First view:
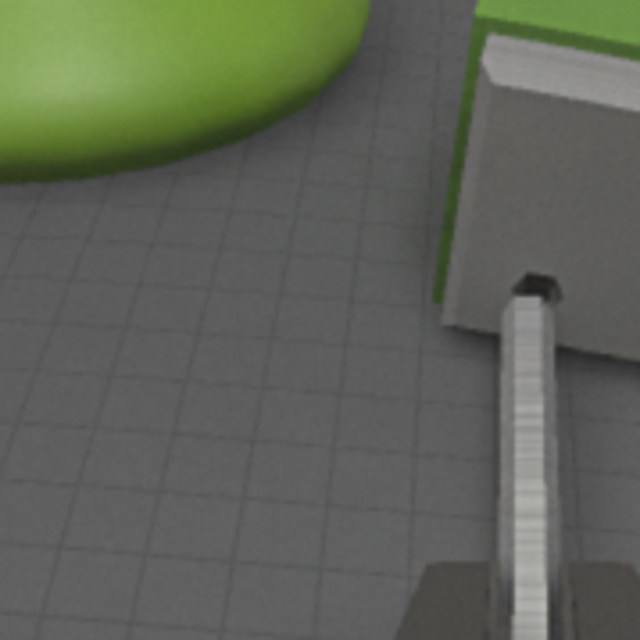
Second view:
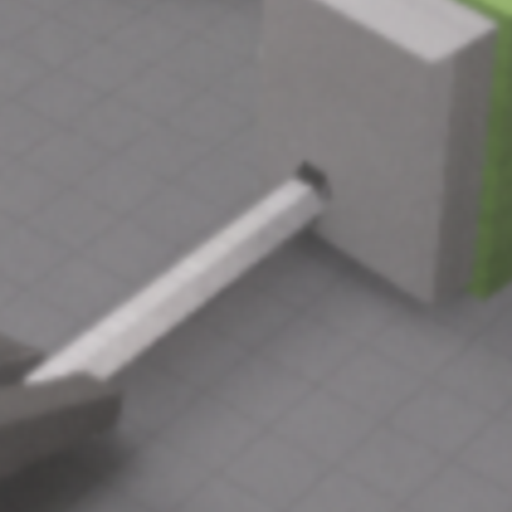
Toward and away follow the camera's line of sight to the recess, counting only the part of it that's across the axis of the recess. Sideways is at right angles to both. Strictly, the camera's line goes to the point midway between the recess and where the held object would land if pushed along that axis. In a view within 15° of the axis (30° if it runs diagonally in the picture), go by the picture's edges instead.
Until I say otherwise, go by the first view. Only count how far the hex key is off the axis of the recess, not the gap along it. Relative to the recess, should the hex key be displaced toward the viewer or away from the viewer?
Toward the viewer
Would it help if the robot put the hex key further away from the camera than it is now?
No
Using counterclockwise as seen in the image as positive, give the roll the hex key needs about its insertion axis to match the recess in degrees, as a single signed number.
-9
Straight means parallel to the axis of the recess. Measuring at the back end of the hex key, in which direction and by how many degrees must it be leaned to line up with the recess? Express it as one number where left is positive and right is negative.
+6°
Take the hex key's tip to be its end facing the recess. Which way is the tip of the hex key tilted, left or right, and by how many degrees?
Left, 6 degrees
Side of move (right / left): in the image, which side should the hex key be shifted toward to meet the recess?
Right
